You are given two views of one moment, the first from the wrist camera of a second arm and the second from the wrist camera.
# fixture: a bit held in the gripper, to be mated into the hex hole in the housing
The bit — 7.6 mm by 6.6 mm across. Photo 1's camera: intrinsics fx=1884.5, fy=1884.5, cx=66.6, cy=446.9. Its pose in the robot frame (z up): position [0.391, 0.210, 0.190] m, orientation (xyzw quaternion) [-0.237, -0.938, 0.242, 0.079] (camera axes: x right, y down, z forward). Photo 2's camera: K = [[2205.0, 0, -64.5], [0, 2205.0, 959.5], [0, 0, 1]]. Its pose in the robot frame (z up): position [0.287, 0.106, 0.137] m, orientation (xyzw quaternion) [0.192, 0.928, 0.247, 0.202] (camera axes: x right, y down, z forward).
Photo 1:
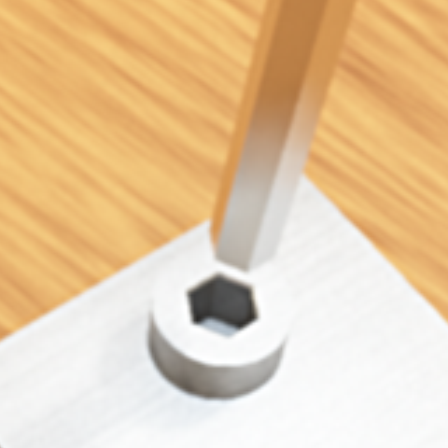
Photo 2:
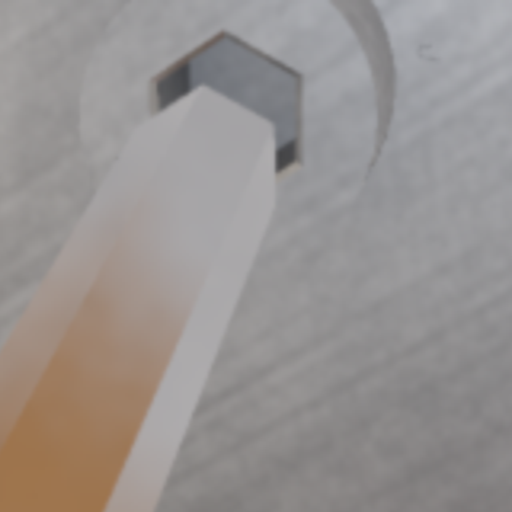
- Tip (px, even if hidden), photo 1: [241, 246]
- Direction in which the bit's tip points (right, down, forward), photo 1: [-0.07, 0.45, 0.89]
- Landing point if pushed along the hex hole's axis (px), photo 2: [243, 115]
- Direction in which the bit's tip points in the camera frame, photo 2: [0.24, -0.58, 0.78]
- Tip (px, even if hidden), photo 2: [206, 164]
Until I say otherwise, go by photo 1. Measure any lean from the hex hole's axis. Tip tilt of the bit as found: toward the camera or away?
As found, the tip is tilted 2° away from the camera.
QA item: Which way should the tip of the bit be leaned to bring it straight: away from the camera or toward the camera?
The tip should be leaned 2° toward the camera.
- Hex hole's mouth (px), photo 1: [222, 304]
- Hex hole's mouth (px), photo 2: [225, 123]
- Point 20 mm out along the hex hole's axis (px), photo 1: [244, 192]
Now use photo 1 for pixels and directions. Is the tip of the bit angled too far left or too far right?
Too far left
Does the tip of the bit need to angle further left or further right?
Further right
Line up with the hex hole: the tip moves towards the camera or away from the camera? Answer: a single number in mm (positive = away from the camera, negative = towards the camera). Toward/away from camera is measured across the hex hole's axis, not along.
-0.6
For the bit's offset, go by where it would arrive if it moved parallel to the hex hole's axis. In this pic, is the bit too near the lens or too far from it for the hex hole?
Too far
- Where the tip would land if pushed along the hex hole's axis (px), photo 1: [230, 300]
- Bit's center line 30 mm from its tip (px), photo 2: [85, 408]
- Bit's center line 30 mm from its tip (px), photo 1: [292, 65]
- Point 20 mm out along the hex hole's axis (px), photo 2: [145, 229]
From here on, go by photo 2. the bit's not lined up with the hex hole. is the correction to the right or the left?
to the left
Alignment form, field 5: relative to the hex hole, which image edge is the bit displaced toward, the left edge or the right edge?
Right edge
